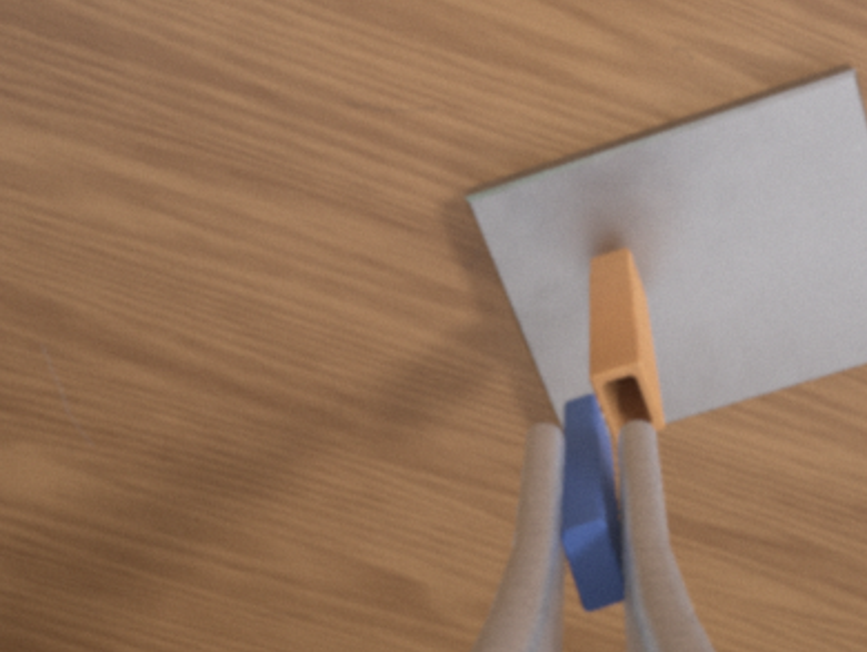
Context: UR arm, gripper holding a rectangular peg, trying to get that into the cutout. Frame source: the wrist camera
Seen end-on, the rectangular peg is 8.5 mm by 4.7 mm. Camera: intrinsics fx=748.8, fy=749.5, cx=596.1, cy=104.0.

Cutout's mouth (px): (627, 404)
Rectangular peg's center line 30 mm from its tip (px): (593, 556)
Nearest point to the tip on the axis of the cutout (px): (629, 431)
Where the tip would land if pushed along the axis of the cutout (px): (587, 398)
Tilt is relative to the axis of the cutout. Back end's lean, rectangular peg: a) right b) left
a
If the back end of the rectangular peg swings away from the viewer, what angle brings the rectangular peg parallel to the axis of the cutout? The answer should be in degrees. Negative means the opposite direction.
+14
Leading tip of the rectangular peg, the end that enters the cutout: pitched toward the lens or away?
Away
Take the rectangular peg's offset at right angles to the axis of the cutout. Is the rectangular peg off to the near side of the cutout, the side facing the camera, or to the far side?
near
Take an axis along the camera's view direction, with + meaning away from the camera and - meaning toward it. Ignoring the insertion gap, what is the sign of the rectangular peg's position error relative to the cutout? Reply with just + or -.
-
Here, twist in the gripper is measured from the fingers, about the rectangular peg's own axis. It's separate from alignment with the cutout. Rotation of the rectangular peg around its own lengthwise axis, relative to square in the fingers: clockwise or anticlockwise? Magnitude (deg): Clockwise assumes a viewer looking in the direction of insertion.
Anticlockwise, 16°
